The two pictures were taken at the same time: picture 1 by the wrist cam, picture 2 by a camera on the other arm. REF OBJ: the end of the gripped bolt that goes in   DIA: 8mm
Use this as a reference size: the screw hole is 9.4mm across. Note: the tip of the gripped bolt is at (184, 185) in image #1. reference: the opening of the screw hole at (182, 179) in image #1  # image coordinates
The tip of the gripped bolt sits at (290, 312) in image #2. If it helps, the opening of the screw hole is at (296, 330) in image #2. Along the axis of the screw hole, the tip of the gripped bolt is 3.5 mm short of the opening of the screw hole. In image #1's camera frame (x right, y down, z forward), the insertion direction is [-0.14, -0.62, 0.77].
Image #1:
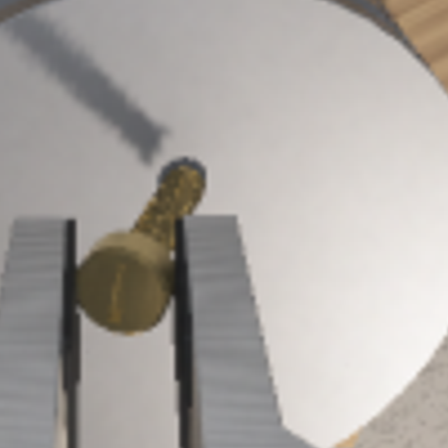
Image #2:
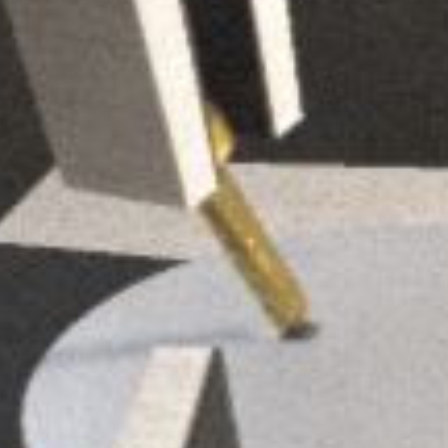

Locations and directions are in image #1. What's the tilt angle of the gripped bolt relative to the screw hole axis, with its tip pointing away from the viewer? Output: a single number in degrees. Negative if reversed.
+17.7

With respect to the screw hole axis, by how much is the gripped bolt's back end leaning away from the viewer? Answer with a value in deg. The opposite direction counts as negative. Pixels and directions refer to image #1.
-17.7

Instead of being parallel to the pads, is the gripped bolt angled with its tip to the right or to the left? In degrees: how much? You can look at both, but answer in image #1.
right, 15.9°

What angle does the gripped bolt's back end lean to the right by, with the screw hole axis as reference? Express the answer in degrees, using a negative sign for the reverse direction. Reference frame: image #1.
-19.5

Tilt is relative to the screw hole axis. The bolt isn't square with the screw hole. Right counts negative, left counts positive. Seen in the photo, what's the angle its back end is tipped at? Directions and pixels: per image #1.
19.5°
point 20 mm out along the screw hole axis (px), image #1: (203, 241)
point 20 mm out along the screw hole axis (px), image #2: (287, 227)
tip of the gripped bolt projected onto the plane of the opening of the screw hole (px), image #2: (291, 330)
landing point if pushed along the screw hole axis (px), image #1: (181, 175)

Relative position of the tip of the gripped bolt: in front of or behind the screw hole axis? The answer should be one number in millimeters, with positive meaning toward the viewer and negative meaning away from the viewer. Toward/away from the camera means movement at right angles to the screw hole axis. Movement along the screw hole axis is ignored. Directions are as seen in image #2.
-0.3
